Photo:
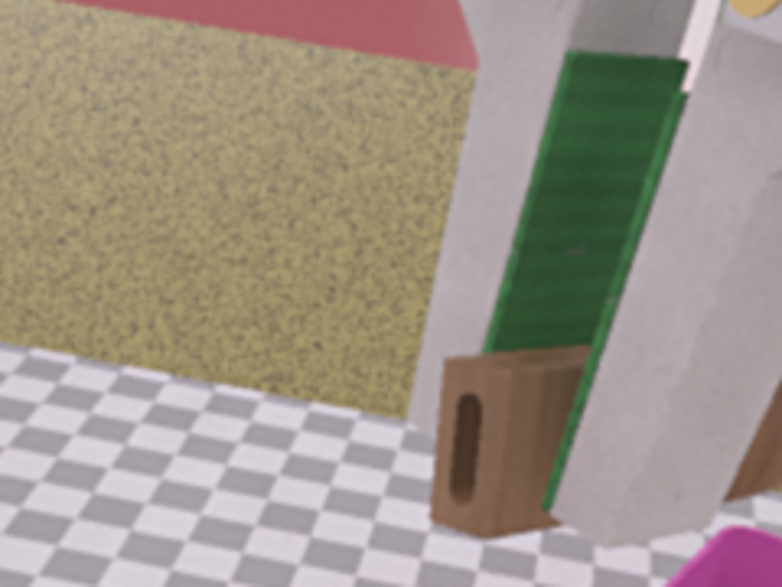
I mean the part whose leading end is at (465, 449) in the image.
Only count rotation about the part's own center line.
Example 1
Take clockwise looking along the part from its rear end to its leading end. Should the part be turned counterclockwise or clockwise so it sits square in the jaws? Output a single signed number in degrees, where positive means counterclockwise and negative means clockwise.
14

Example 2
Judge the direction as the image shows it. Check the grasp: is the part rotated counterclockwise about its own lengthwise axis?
yes

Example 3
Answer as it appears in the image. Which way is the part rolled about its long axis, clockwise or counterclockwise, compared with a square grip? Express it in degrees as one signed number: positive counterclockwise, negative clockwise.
14
